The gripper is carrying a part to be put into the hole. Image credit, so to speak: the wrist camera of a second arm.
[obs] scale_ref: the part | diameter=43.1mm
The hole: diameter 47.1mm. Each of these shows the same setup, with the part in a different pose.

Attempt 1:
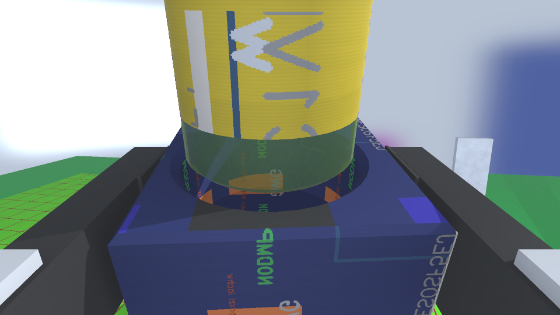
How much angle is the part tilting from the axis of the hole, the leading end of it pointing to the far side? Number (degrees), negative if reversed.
0
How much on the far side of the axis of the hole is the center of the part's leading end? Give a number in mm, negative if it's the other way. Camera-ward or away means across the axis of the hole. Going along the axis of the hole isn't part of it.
0.5
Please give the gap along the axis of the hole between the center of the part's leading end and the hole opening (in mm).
0.2

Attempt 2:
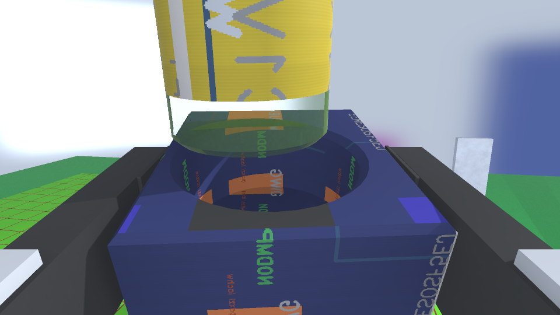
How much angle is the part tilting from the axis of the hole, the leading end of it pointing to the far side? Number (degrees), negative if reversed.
-6
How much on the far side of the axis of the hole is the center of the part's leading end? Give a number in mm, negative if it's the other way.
8.6
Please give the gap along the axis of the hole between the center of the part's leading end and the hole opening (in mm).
2.5

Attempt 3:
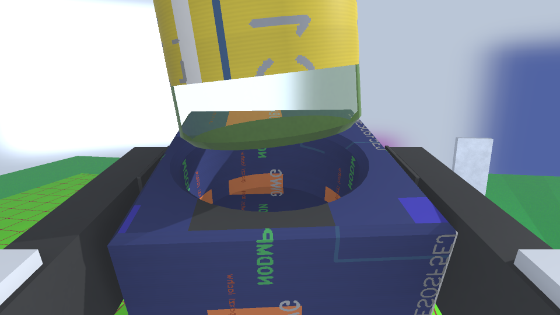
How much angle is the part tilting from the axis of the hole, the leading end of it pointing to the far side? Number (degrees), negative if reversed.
-11
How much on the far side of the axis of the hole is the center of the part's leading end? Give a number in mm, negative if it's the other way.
-2.8
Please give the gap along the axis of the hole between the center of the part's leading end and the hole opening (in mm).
8.2

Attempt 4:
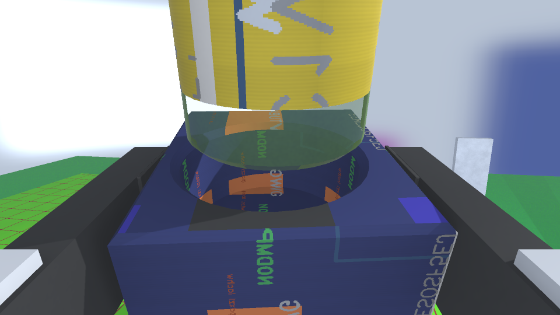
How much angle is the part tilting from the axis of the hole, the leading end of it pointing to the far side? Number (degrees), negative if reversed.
0
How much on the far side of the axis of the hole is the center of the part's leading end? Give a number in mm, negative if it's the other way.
-1.3
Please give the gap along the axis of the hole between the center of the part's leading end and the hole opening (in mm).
6.4

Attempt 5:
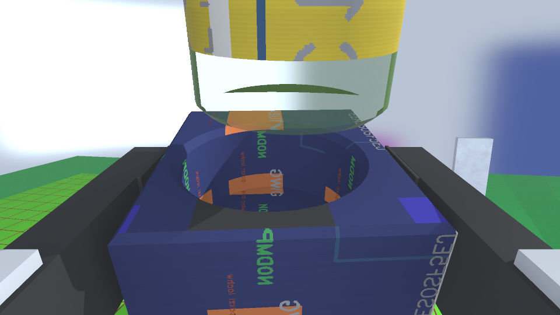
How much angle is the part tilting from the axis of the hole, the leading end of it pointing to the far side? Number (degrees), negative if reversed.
0
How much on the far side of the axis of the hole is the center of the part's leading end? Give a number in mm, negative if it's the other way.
-3.8
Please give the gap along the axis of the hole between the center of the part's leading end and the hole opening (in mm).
15.1

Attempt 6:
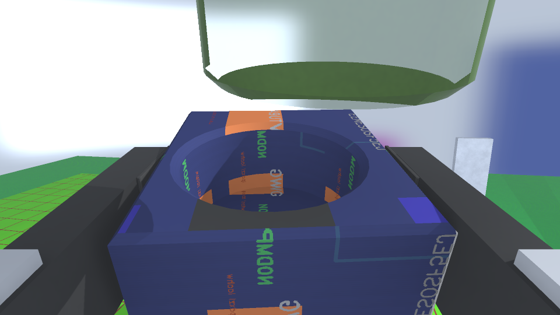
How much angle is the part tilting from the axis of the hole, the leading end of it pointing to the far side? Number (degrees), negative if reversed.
-1
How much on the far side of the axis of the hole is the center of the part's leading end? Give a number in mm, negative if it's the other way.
-19.2
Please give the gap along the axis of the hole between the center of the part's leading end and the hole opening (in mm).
24.5
